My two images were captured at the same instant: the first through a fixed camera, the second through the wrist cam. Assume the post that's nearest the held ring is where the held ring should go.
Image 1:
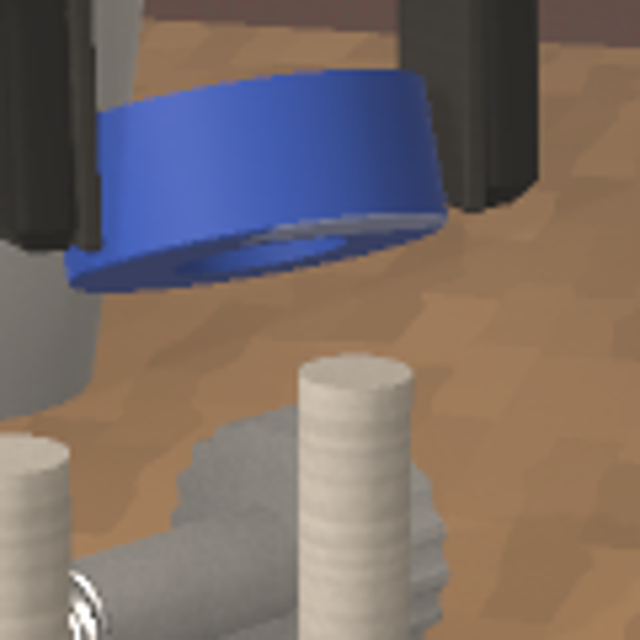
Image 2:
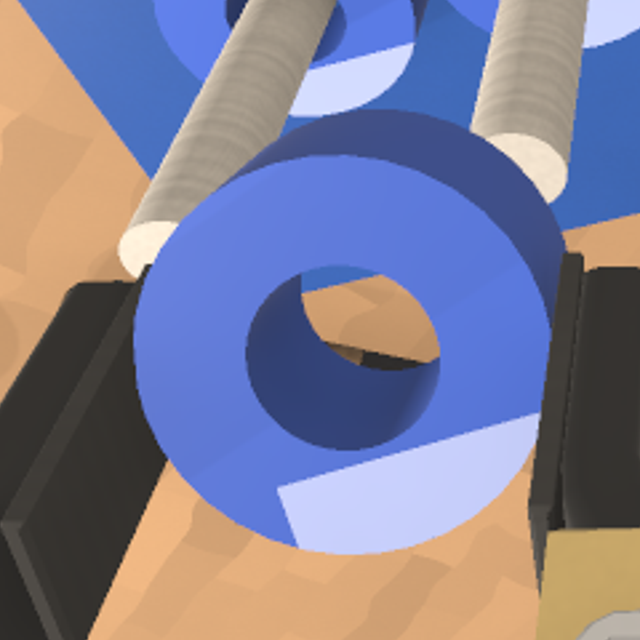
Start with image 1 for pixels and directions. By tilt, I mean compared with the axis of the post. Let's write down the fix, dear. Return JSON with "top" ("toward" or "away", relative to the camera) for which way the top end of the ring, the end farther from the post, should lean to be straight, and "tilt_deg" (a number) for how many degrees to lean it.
{"top": "toward", "tilt_deg": 21.9}
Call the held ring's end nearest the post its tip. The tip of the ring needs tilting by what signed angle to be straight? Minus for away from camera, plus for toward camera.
-21.9°
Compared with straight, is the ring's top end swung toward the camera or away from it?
The top end is swung away from the camera.
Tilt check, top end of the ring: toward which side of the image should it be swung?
Right
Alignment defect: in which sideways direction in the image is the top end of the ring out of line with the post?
Left
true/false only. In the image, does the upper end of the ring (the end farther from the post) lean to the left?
true
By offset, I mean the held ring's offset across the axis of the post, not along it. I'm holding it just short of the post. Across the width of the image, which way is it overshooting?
To the left.
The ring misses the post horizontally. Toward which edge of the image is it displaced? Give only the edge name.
left
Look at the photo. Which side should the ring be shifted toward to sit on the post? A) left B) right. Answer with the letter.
B
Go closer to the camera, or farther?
Farther.
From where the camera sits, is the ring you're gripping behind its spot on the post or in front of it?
In front
